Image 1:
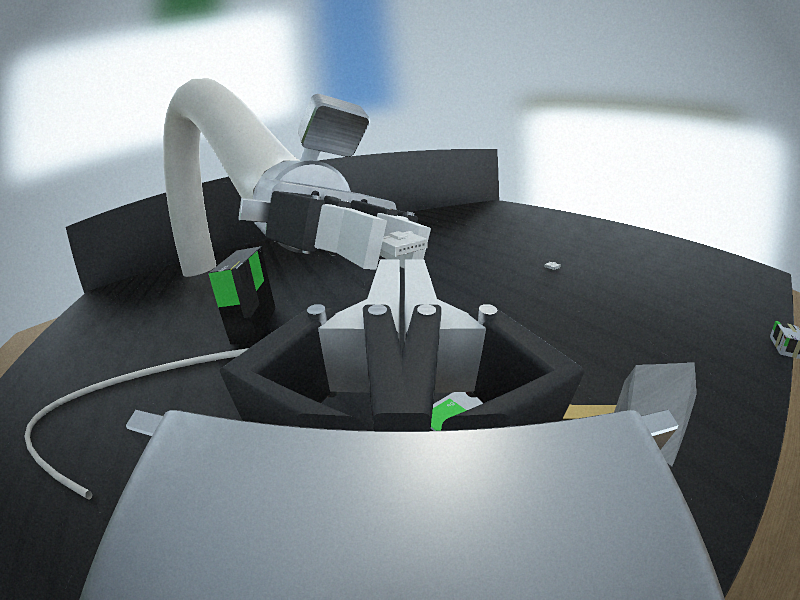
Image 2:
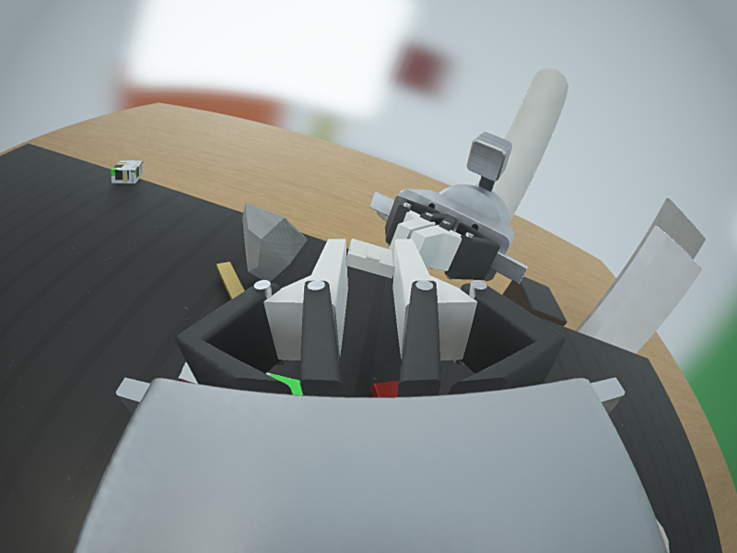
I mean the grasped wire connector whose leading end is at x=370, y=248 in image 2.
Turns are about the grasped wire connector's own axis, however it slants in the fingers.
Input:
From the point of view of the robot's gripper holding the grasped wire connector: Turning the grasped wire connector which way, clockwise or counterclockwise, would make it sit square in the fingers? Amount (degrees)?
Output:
Counterclockwise, 18 degrees
